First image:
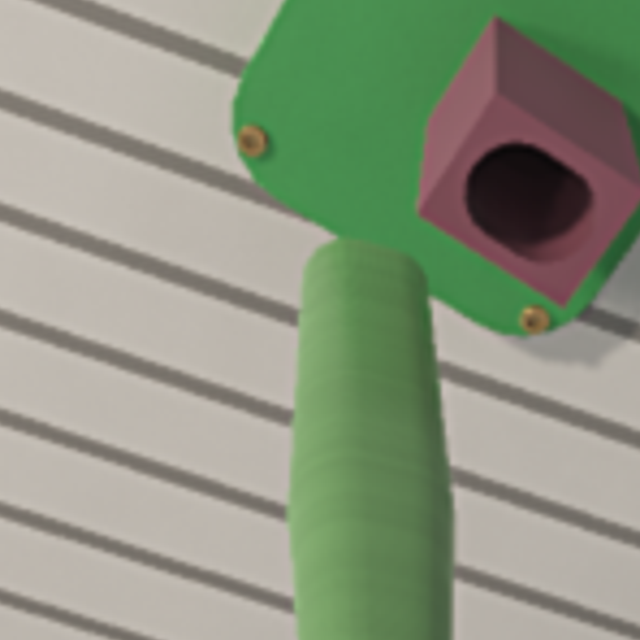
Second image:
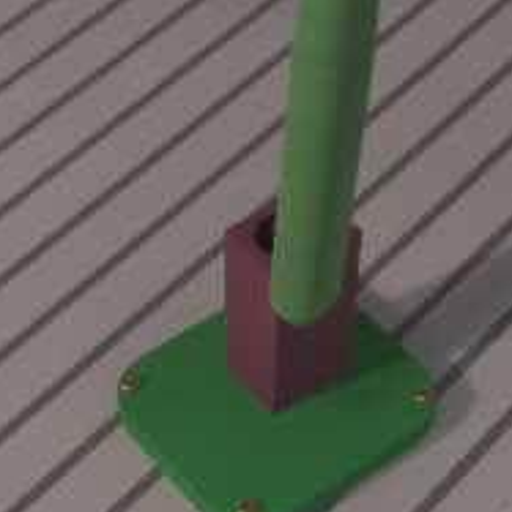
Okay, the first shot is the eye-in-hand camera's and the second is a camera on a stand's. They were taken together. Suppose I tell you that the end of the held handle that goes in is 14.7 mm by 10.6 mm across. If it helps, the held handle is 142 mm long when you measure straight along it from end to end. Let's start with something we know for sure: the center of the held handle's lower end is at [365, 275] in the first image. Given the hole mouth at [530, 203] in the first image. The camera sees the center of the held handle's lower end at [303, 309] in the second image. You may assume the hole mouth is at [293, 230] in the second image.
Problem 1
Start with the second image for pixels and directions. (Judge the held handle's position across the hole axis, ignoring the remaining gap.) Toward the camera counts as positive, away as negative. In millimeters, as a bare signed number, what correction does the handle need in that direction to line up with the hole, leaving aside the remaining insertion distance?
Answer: -20.5

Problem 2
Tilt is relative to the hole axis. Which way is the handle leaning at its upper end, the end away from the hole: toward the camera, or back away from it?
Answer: Back away from it

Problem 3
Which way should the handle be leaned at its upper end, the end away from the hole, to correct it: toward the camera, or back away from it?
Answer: Toward the camera

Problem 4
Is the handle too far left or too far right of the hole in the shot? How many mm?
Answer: Right, 2.6 mm

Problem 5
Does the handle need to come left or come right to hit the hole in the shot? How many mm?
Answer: Left, 2.6 mm

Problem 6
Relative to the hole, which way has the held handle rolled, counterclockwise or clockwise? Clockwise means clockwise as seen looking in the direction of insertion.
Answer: Counterclockwise

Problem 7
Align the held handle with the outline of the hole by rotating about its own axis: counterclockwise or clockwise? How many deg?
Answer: Clockwise, 16°

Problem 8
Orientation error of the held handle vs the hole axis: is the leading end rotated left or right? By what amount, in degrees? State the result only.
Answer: Left, 3°

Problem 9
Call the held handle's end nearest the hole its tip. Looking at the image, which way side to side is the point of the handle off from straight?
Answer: Left
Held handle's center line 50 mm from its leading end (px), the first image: [370, 475]
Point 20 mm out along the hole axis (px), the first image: [534, 262]
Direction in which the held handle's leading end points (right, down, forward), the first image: [-0.03, -0.53, 0.85]
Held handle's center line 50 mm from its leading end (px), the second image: [329, 83]
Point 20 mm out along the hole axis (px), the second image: [296, 151]
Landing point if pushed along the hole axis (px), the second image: [303, 311]
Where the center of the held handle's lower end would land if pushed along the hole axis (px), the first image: [365, 273]
